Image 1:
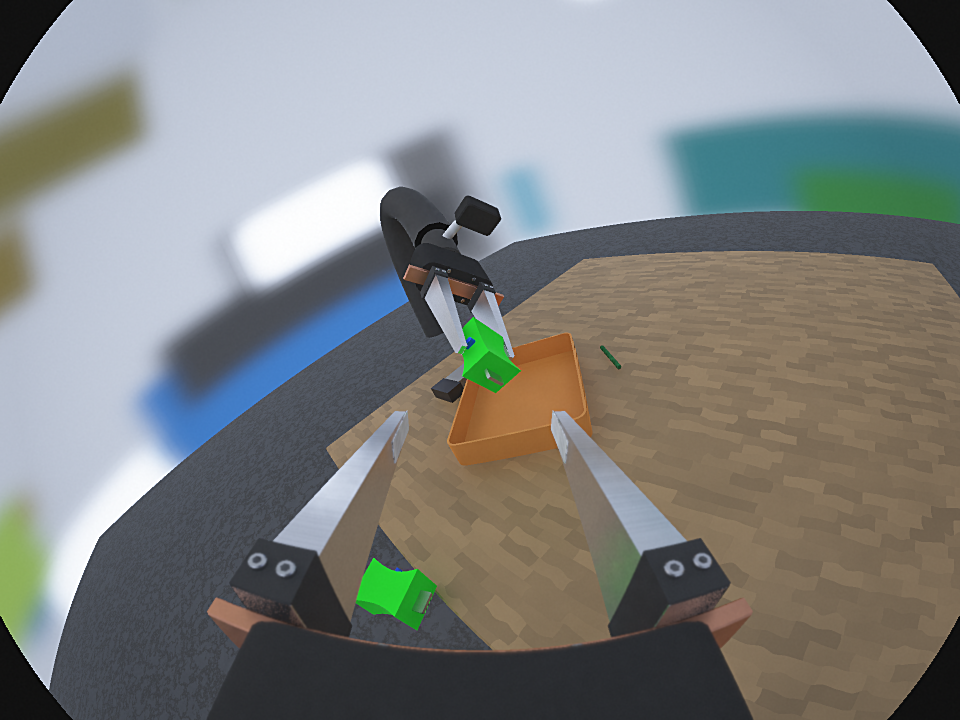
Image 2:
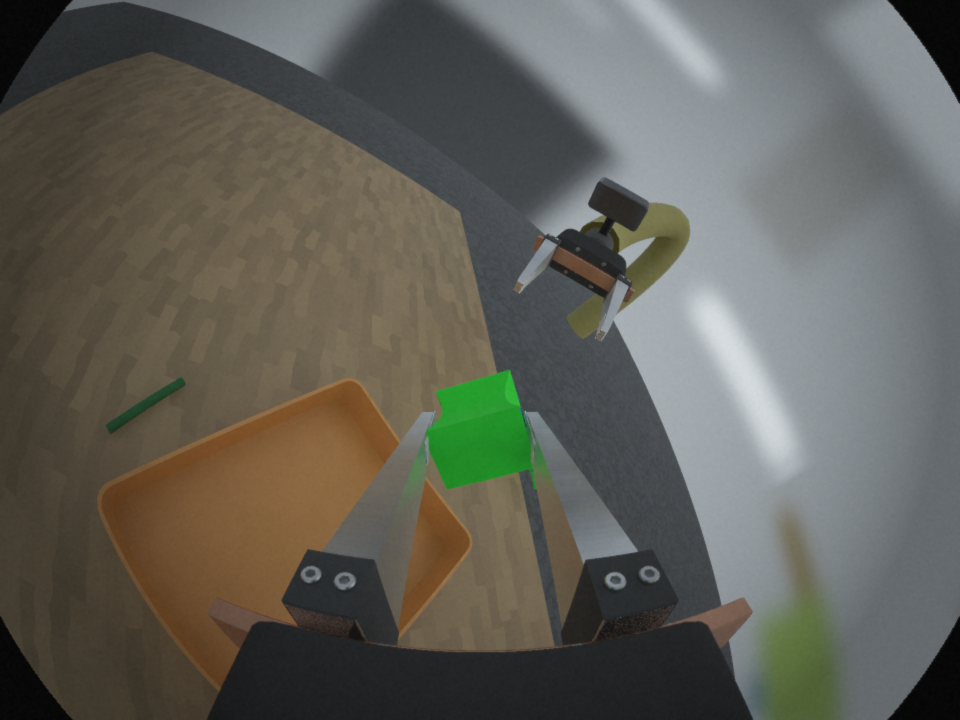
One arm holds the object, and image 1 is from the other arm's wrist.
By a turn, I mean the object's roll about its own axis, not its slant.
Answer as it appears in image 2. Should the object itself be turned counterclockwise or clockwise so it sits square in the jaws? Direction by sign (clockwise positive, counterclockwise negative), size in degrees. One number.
17.2
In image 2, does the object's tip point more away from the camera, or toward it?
away
